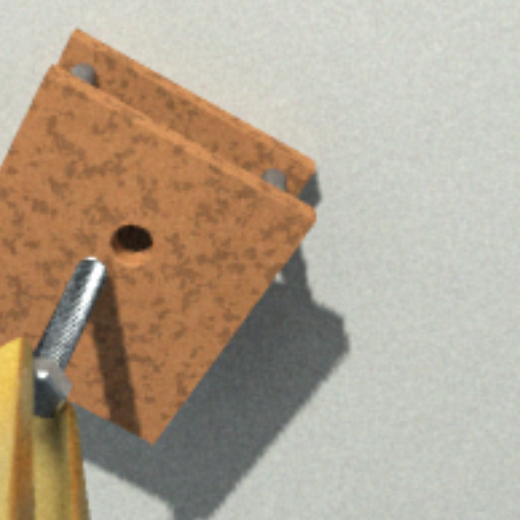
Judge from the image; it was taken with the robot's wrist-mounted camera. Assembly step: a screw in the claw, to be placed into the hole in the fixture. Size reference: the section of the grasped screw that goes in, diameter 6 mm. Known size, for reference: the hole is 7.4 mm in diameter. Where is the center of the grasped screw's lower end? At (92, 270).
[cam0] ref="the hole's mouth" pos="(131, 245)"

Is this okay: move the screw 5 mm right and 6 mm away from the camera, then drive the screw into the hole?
Not yet. That move goes the wrong way. Tilt the screw's rear end 3 degrees right and 8 degrees towards the camera, pivoting on its tip. Shift the screw 5 mm right and 6 mm towards the camera. Then slide it straight in.
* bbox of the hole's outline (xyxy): [111, 226, 152, 264]
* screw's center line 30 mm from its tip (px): (43, 373)
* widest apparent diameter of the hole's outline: 42 px
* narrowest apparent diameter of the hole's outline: 37 px
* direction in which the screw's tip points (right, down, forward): [0.30, -0.63, 0.72]
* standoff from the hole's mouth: 2 mm
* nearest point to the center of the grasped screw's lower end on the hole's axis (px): (130, 250)
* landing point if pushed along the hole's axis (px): (94, 266)
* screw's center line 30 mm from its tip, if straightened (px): (60, 358)
